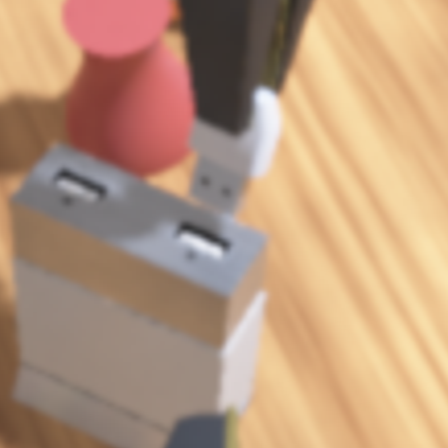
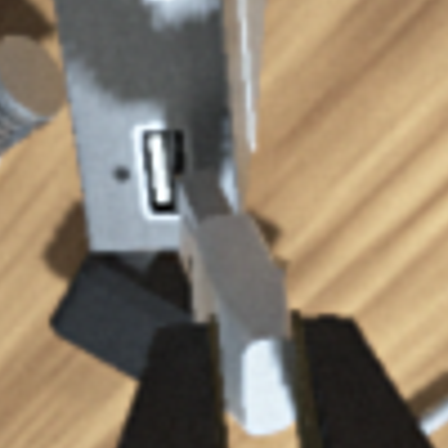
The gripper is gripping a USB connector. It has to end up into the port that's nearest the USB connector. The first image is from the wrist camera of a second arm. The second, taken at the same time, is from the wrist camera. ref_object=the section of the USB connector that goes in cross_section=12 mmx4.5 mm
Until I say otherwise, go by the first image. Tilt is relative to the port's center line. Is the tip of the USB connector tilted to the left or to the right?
The tip is tilted to the left.

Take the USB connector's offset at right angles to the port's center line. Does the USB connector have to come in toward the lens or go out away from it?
in

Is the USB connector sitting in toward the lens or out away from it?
out

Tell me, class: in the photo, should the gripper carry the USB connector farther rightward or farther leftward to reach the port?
It should carry it farther leftward.

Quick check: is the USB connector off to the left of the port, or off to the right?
It's off to the right.

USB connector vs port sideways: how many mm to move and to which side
2 mm, left

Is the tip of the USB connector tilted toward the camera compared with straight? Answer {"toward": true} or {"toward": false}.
{"toward": true}
